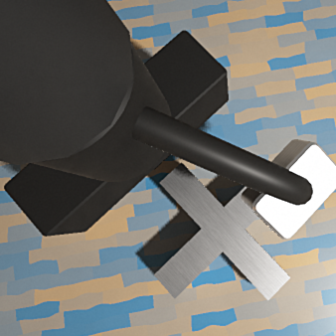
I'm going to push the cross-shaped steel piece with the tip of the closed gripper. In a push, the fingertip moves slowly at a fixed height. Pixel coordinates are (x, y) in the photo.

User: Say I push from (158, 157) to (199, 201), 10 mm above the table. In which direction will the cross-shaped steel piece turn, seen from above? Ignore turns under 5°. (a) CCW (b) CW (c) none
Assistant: c
